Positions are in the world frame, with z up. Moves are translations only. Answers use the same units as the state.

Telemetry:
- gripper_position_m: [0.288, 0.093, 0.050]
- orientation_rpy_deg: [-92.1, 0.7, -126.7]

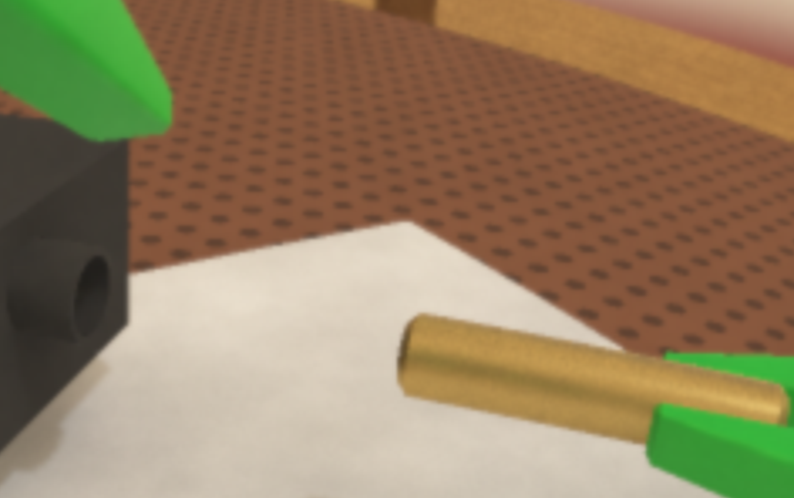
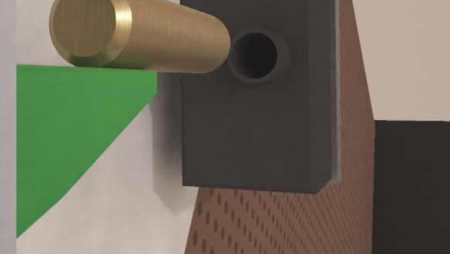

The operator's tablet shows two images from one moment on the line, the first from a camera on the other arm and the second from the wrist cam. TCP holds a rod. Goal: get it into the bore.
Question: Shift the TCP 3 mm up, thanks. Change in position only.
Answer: [0.000, 0.000, 0.003]
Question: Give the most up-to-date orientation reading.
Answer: [-92.1, 0.7, -126.7]
